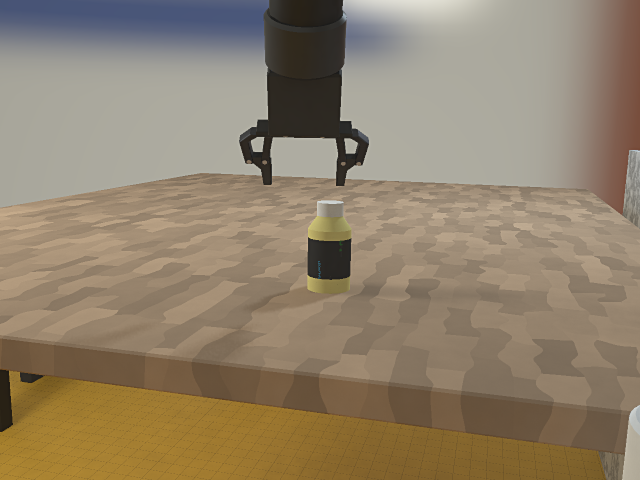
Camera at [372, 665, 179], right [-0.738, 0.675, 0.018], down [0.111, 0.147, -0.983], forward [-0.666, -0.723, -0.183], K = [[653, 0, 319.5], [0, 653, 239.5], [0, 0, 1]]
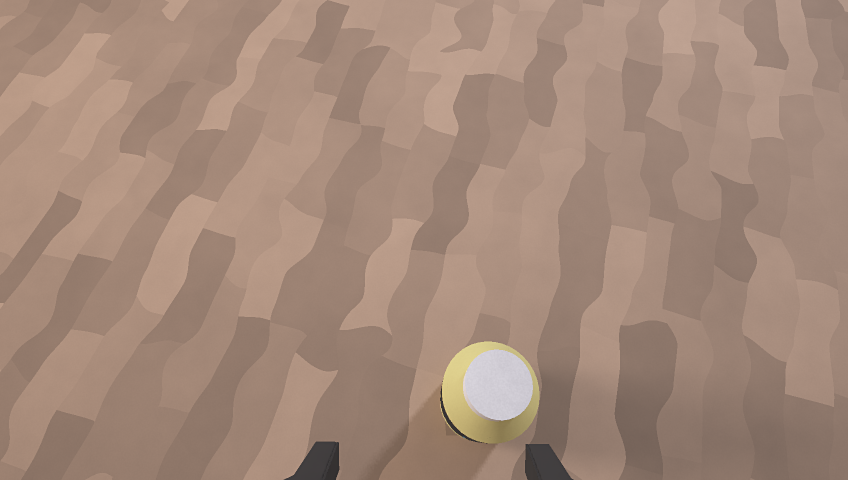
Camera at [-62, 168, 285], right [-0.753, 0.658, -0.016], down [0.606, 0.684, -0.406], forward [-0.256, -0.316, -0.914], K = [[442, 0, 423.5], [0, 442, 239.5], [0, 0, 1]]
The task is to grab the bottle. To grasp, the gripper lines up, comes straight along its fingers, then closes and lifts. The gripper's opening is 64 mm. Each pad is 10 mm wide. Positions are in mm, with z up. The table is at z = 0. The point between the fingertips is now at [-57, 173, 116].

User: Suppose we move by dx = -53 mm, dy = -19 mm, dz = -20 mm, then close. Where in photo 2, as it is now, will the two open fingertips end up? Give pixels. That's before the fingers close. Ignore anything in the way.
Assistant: [420, 326] and [570, 327]

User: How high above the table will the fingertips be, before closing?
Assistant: 96 mm

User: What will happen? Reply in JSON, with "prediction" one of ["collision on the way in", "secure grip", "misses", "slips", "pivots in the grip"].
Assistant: {"prediction": "misses"}

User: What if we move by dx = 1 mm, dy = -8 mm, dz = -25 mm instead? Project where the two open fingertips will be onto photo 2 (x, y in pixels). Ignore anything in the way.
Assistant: [338, 438] and [497, 439]

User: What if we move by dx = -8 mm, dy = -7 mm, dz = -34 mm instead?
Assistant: [360, 424] and [511, 425]

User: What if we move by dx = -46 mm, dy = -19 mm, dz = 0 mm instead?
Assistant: [406, 327] and [573, 328]

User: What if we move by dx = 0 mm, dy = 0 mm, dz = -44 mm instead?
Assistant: [358, 451] and [505, 453]

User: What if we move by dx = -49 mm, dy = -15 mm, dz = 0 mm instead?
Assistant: [417, 329] and [584, 330]
